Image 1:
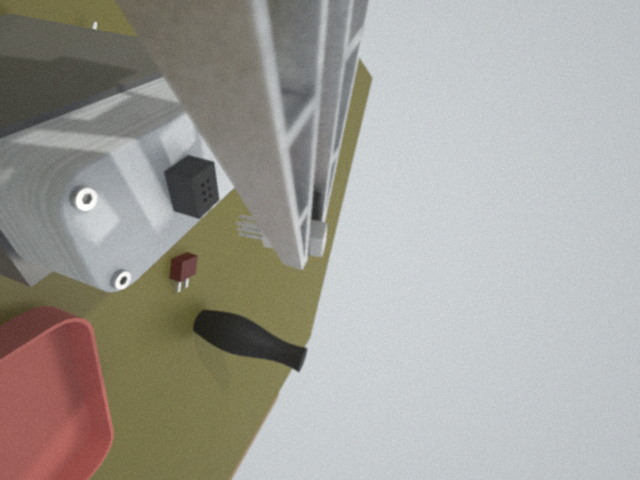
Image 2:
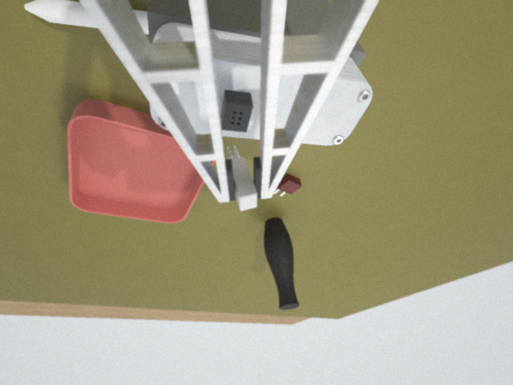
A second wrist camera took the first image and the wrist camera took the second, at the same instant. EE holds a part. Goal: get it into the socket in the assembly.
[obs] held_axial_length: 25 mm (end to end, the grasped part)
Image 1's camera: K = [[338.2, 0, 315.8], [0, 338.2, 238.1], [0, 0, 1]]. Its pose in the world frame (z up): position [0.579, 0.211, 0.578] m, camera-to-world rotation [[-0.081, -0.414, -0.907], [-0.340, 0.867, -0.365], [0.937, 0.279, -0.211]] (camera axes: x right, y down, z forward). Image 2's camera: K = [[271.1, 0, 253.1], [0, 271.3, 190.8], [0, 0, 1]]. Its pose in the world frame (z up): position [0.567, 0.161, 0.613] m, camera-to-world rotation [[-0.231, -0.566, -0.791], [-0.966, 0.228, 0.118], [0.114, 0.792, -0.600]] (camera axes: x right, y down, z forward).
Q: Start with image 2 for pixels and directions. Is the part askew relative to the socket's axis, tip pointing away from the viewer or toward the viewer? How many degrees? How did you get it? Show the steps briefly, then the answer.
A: If it were straight, the part would be seen about 44° from end-on
It's seen about 47° from end-on
Its rear end leans 47 - 44 = 3° away from the viewer, so its tip points toward the viewer
Answer: Toward, 3°
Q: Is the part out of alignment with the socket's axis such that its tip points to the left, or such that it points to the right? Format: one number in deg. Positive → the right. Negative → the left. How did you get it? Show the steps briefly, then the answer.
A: Tip at (231, 151)
20 mm back along its center line: (244, 190)
If it were straight, that would be at (235, 191)
The difference has a component of 9.2 px to the right
At about 2.81 px/mm, that's 9.2 / 2.81 = 3.3 mm
Its rear end leans asin(3.3 / 20) = 9° that way, so its tip points to the left
Answer: -9
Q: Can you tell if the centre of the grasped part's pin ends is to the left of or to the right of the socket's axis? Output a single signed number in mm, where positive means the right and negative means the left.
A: -3.4
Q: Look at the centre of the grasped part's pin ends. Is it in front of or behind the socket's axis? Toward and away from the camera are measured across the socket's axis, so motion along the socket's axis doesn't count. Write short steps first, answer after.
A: Image 2: tip at (231, 151), socket at (236, 118)
Image 1: tip at (239, 225), socket at (206, 190)
Let g be the gap along the axis, d the offset away from image 2's camera, and s the offset to the right in image 2
s ≈ -3.4 mm
In image 2 it looks 12.3 mm out along the axis: 0.61 g + 0.79 d + 0.02 s = 12.3
In image 1 it looks 11.1 mm out along the axis: 0.85 g + 0.42 d + 0.31 s = 11.1
Solving: g = 10.6 mm, d = 7.5 mm
Answer: Behind
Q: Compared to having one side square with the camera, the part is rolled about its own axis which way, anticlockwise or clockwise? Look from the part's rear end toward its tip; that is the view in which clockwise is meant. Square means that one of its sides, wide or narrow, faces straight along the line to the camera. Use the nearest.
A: Clockwise
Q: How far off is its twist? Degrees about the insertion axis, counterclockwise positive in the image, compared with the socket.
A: +12
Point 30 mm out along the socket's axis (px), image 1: (304, 218)
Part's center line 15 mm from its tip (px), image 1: (289, 233)
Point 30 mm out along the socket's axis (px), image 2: (243, 175)
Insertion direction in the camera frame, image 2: [-0.11, -0.79, 0.60]
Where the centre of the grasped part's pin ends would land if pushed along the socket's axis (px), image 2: (230, 133)
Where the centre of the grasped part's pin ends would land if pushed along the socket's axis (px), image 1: (207, 215)
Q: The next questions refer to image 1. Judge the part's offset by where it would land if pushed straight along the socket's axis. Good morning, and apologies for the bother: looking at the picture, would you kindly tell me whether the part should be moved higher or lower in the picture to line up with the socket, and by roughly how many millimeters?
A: Higher, by 7.0 mm
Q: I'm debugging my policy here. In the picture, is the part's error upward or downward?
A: Downward
